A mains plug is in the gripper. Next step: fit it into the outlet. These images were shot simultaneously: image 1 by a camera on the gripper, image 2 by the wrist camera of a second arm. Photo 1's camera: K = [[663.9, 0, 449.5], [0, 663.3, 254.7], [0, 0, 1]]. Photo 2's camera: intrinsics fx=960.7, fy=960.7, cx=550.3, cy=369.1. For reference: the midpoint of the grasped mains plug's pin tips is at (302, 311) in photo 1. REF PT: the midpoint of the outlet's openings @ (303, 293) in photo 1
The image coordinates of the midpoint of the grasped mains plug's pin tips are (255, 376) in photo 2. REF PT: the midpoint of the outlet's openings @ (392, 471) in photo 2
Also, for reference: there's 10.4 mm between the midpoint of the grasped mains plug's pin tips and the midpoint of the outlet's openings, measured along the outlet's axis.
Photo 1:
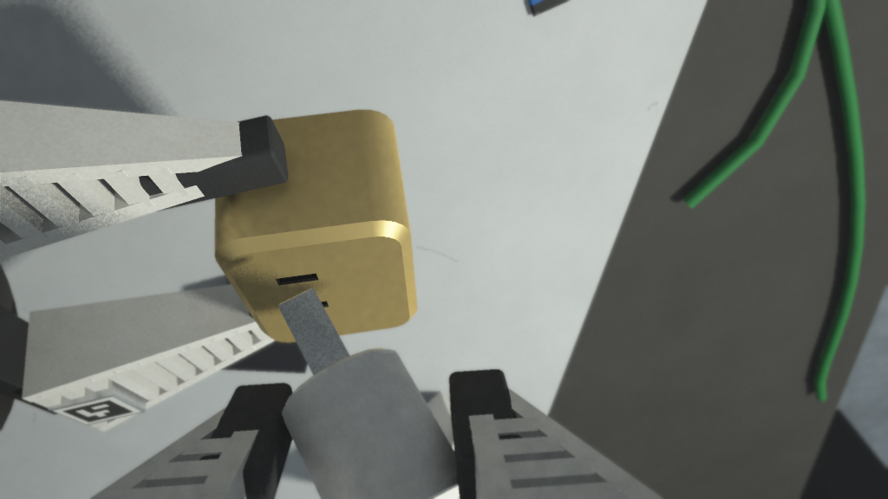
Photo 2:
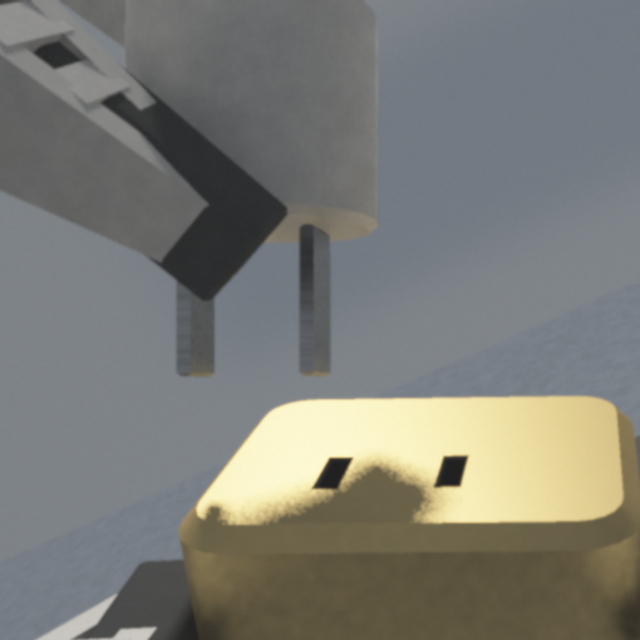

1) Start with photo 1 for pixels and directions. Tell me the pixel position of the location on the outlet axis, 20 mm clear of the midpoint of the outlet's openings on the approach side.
(309, 390)

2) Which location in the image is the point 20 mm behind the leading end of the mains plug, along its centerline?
(354, 410)

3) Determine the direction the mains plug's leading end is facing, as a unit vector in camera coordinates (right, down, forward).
[-0.51, -0.77, 0.39]

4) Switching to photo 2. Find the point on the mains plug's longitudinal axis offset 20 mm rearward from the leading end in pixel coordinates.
(255, 186)

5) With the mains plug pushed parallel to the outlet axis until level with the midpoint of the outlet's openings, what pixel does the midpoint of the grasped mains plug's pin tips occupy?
(268, 465)

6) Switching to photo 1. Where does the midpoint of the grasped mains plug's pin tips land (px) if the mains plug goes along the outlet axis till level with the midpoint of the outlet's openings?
(299, 259)

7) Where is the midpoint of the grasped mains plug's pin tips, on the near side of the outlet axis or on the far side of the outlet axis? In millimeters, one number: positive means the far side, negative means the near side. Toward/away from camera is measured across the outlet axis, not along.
-14.1

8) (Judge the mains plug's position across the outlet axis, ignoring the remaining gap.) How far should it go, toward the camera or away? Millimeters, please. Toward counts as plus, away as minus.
-14.1 mm

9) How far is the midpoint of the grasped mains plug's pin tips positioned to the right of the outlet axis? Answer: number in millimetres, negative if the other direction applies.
-0.3

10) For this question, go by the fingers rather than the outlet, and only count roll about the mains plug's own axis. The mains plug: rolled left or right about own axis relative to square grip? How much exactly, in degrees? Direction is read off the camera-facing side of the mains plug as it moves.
0.1° right

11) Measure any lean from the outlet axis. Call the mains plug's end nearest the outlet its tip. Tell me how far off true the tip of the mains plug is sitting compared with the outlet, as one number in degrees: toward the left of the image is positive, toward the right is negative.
21.3°

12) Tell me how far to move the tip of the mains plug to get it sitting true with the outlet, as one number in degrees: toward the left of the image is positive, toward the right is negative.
-21.3°

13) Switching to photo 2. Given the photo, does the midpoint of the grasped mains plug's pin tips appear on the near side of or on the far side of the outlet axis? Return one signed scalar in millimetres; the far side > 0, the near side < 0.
5.9
